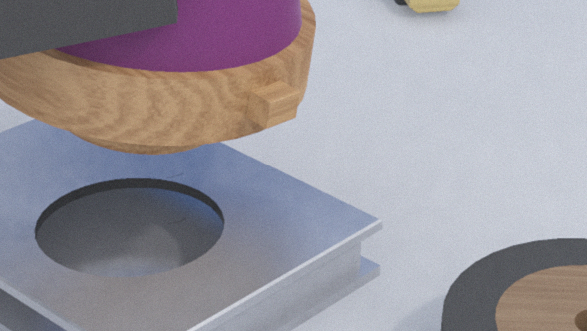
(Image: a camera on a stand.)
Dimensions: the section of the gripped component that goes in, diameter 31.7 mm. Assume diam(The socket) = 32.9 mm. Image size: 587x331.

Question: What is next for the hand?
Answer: Swing the gripped component's tail end 7 degrees to the left and 2 degrees away from the viewer, pivoting on its lower end. Move the gripped component 0.0029 m to the left and 0.0149 m toward the viewer. Then slide it straight in.
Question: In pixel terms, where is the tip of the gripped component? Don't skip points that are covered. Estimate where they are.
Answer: x=140, y=111
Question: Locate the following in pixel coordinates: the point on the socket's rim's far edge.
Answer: x=128, y=178
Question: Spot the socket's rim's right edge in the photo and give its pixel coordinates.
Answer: x=224, y=218
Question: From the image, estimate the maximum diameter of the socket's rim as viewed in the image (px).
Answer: 190 px
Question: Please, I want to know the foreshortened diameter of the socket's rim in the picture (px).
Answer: 98 px
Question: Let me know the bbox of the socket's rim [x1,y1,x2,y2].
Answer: [34, 178, 224, 277]
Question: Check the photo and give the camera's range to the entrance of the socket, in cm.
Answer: 24.9 cm
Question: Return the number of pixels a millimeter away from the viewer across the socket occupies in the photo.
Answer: 3.0
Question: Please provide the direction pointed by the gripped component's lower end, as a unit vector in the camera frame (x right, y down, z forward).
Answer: [-0.20, 0.83, 0.52]
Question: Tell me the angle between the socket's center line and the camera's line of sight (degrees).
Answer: 58 degrees
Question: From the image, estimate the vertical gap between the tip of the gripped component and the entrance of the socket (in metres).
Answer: 0.0148 m
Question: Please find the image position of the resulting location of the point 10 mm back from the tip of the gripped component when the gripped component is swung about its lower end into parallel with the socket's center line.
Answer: x=136, y=61
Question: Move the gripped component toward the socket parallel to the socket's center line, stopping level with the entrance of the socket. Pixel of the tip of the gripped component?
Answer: x=144, y=181
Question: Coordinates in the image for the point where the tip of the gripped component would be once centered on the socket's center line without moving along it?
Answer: x=125, y=152
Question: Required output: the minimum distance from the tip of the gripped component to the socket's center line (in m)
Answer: 0.0152 m
